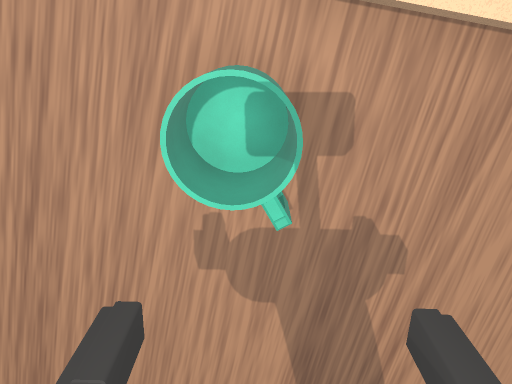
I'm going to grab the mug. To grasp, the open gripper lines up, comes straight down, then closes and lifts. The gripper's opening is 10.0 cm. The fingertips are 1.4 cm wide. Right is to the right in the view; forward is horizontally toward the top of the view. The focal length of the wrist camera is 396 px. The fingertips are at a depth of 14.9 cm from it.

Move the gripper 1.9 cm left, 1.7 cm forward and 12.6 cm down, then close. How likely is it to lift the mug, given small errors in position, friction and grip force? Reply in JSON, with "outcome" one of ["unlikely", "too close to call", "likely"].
{"outcome": "too close to call"}

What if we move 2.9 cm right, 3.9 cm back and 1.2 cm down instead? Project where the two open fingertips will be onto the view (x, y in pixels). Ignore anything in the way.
[225, 376] and [453, 381]

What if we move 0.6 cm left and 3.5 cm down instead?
[150, 271] and [367, 277]
